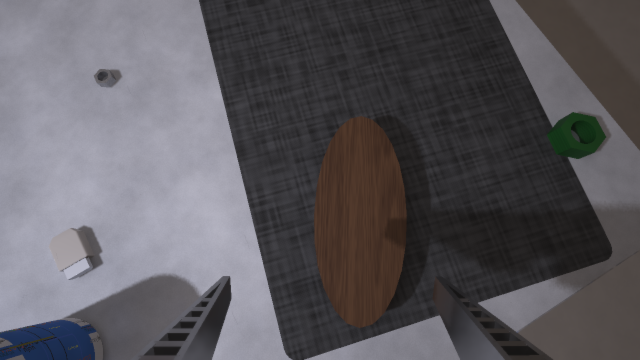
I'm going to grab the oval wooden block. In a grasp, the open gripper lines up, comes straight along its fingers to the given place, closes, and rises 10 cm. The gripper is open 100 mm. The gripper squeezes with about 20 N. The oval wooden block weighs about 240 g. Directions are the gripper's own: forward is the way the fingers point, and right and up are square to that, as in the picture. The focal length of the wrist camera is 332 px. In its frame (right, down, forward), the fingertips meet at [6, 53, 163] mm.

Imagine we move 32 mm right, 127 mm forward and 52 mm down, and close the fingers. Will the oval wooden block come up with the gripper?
Yes

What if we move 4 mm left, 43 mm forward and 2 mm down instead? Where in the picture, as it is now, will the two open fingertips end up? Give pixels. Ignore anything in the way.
[241, 250] and [403, 251]

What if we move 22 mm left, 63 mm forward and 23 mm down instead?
[222, 263] and [367, 263]

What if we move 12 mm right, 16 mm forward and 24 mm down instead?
[262, 309] and [441, 309]

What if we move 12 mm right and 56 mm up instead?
[249, 176] and [472, 178]

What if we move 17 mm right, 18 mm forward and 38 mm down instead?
[272, 327] and [445, 327]

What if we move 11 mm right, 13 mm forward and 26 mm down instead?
[259, 315] and [440, 315]

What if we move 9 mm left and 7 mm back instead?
[207, 296] and [420, 296]
